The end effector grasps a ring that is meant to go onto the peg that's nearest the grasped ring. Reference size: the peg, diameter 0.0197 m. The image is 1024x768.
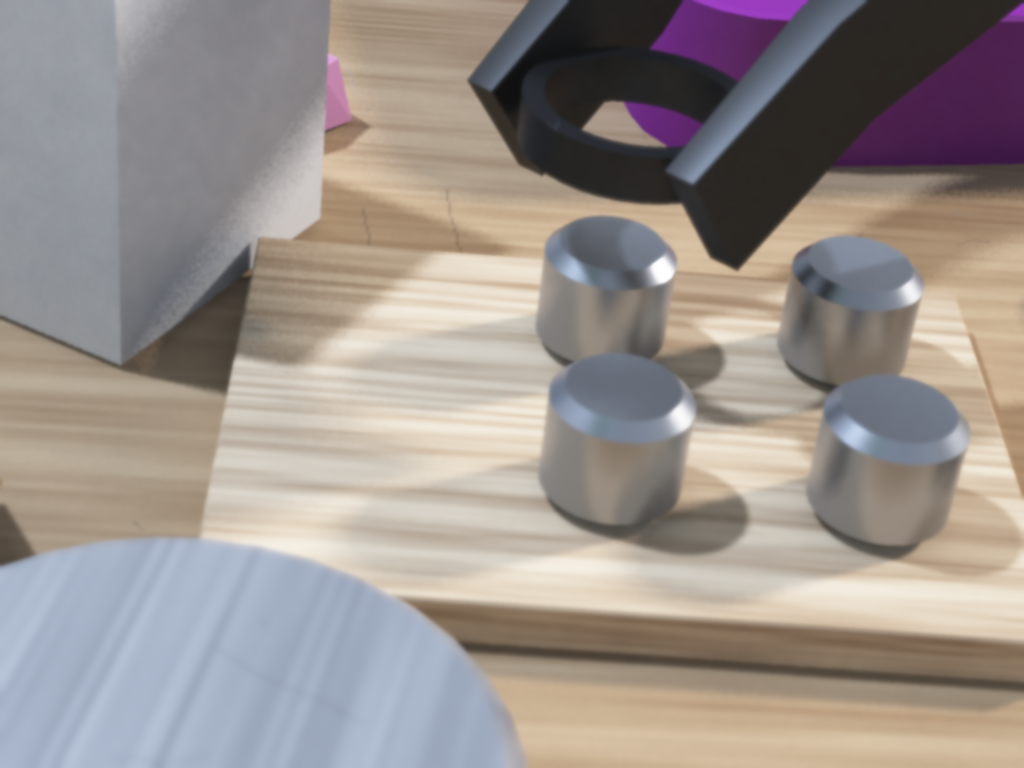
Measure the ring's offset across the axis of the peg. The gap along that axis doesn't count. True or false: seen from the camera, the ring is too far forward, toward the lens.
False
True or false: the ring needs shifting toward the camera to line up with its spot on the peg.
True
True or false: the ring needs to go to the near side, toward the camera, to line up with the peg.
True
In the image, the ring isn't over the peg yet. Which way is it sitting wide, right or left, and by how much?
Right, 1 mm
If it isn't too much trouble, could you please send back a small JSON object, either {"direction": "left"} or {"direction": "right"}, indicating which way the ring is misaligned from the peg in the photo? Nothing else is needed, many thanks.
{"direction": "right"}
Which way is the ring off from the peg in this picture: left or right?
right
